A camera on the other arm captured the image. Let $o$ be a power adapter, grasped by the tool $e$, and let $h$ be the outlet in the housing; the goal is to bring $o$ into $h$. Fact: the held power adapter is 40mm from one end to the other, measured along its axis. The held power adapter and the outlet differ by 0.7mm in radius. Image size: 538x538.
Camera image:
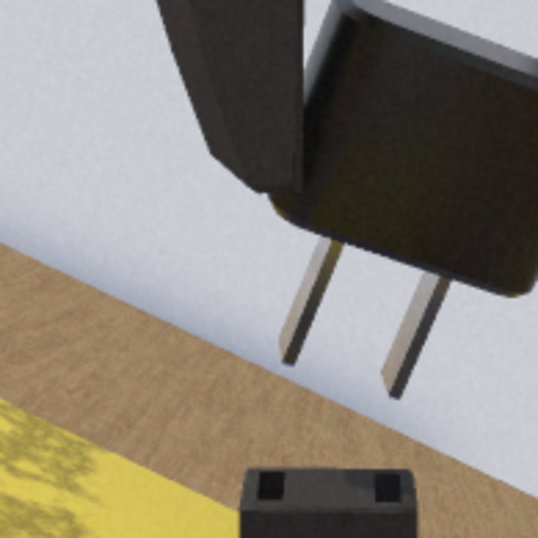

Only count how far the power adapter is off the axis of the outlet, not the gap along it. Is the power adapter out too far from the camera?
Yes
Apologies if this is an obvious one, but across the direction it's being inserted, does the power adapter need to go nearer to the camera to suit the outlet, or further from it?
nearer
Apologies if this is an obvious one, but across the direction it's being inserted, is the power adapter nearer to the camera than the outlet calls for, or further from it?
further
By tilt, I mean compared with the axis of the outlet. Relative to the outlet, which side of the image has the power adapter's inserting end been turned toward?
Left
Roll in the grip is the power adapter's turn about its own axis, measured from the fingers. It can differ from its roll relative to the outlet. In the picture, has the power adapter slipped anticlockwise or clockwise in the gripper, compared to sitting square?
clockwise
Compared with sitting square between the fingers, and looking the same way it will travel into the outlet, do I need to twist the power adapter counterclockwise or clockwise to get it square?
counterclockwise
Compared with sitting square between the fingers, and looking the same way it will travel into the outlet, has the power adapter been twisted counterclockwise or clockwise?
clockwise
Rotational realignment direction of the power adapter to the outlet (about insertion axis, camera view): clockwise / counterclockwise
clockwise
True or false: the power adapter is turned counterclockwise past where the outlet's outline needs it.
True
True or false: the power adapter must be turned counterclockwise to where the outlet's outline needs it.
False
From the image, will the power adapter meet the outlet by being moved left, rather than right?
Yes
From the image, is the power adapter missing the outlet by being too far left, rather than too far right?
No
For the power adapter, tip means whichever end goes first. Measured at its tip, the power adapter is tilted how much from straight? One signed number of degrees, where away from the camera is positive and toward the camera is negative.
+3°
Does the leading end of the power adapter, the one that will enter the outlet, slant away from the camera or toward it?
away
